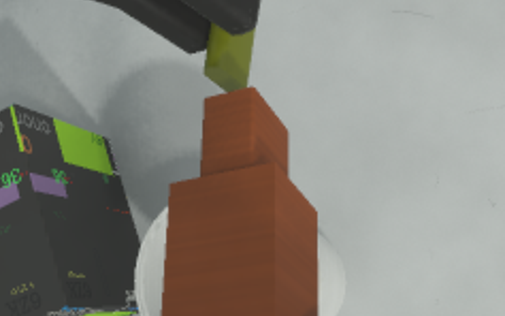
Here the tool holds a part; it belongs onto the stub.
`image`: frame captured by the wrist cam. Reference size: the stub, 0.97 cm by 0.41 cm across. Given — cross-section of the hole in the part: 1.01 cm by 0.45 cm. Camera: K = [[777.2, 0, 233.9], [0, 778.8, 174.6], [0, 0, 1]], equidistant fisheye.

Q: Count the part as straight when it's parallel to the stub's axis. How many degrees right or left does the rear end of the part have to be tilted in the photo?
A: 5° left.

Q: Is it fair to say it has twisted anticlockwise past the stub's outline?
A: No

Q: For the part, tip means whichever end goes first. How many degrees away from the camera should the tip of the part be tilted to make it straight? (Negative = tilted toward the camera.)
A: -6°

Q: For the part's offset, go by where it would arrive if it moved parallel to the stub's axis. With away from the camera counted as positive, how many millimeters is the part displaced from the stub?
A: -4.9 mm

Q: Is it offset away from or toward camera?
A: Toward

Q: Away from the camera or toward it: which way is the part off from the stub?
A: toward

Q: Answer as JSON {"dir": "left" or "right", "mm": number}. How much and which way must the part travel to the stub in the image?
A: {"dir": "left", "mm": 4.3}

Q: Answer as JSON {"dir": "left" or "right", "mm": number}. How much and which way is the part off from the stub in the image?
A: {"dir": "right", "mm": 4.3}
